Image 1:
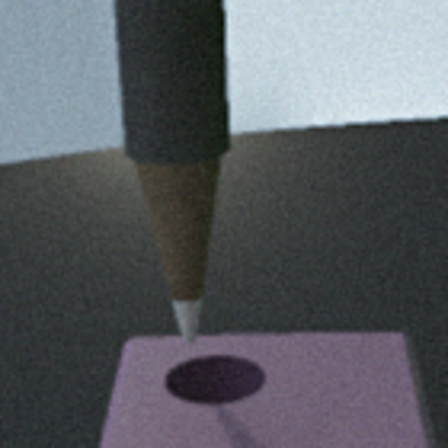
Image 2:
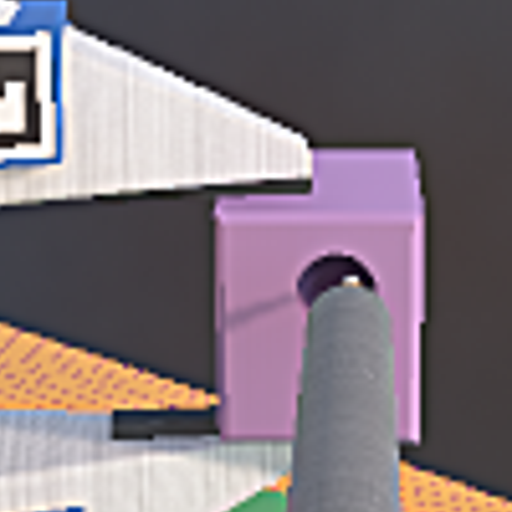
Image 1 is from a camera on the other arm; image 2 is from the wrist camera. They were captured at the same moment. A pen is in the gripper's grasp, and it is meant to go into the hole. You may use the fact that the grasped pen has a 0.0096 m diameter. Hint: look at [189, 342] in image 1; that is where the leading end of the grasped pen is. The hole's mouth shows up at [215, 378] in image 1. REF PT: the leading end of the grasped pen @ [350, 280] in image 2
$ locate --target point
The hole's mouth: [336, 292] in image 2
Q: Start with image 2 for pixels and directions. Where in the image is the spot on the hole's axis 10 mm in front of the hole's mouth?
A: [334, 314]
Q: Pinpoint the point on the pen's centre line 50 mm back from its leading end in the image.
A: [346, 414]
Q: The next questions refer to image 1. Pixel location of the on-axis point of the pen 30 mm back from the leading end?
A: [171, 40]
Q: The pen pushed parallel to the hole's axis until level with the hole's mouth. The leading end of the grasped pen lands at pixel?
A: [191, 370]
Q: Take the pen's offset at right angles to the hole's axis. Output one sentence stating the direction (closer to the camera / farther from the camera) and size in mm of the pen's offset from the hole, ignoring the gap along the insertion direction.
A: The pen is 2.0 mm farther from the camera.
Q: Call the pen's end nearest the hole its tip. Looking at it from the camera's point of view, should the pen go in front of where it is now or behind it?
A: front
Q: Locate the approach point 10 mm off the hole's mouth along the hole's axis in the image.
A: [209, 286]
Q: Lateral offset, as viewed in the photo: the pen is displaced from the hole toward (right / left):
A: Left
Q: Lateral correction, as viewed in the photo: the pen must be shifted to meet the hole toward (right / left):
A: Right
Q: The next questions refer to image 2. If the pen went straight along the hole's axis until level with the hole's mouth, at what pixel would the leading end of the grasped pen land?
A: [350, 274]
